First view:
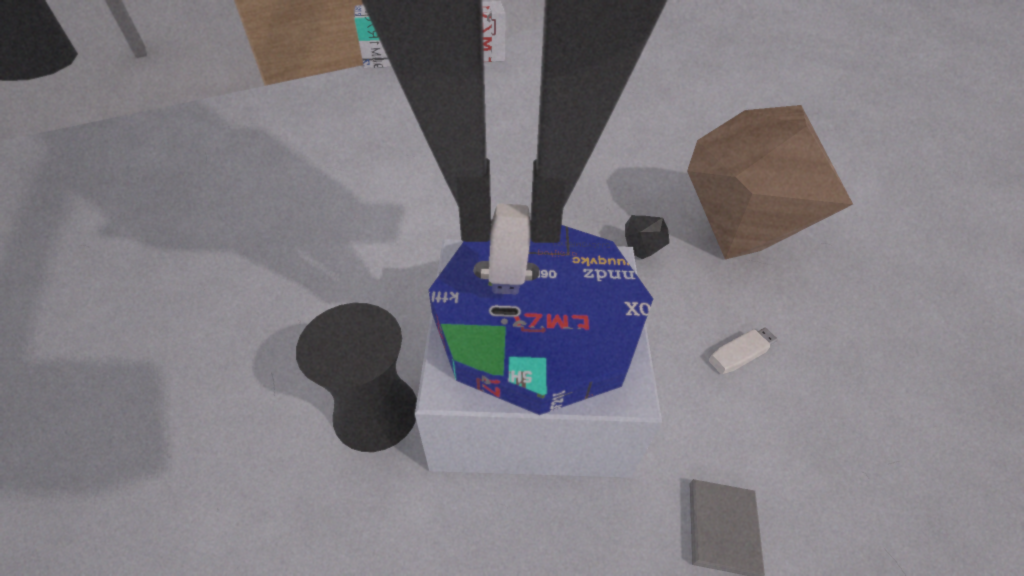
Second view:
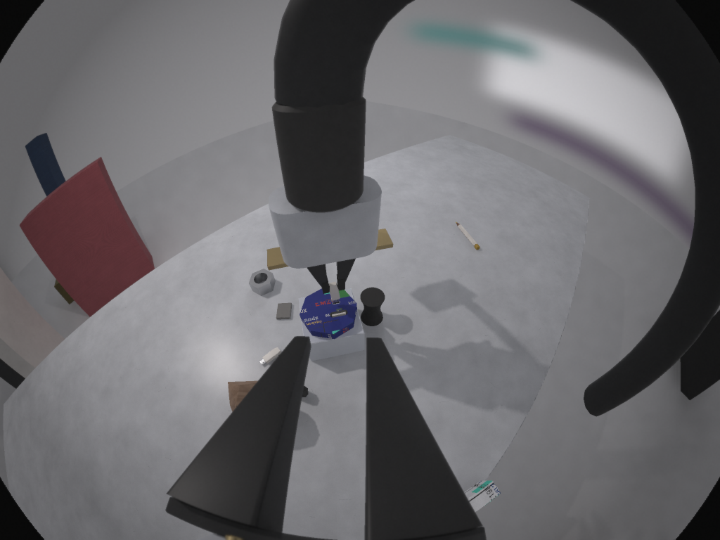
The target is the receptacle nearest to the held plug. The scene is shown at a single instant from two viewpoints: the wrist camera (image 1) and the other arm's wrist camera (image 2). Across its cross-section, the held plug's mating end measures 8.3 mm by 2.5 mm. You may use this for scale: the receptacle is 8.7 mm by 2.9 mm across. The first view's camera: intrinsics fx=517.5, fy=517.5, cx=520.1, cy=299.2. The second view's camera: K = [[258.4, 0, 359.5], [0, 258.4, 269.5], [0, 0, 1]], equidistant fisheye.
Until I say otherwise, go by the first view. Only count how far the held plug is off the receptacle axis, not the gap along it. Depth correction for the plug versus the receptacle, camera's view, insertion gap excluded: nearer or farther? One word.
nearer
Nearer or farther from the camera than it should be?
farther
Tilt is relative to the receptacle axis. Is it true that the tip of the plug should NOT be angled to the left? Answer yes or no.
yes
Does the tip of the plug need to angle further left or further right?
Further right
